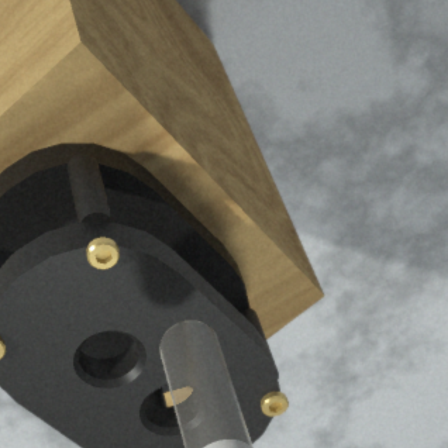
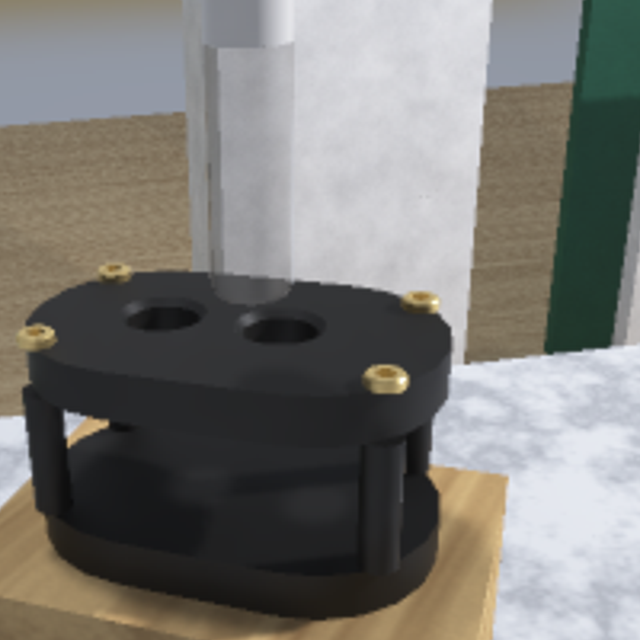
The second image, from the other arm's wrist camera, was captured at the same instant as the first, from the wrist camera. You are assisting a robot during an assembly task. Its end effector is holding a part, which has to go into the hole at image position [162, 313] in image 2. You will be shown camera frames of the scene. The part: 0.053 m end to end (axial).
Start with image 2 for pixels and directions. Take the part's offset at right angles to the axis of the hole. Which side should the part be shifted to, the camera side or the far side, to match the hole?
The far side, 19.6 mm.

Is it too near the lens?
Yes

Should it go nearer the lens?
No

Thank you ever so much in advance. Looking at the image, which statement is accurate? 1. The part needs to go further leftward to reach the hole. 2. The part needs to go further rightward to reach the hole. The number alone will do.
1

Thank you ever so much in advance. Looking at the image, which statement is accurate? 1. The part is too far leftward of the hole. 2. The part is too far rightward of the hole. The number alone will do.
2

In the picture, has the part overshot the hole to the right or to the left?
It has overshot to the right.
